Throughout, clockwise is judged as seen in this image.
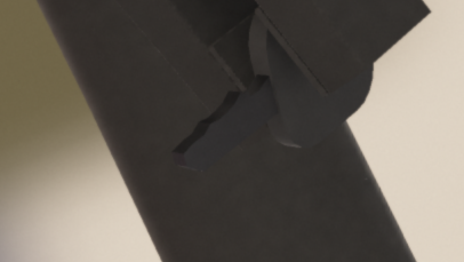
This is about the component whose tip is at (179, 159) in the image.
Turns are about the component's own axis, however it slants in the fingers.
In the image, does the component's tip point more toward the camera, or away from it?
toward

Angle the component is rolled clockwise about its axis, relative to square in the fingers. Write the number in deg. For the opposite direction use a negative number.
32

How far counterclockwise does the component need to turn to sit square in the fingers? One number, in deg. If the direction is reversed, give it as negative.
32
